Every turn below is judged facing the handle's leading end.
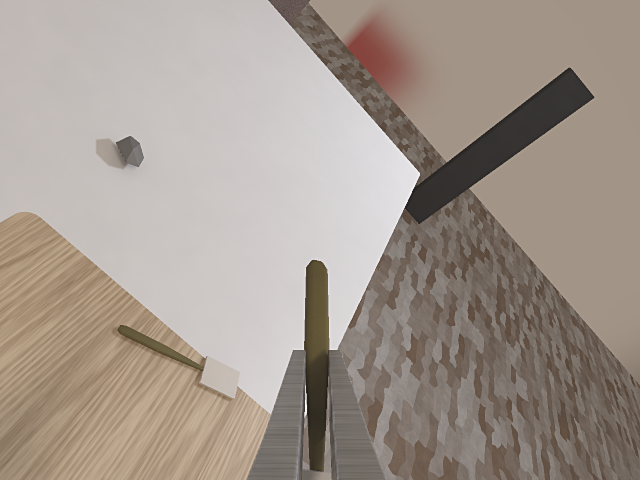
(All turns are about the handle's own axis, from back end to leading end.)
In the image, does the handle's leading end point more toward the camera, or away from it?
away

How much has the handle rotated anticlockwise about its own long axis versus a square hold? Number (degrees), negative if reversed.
17.6

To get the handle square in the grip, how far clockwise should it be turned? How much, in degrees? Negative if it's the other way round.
17.6
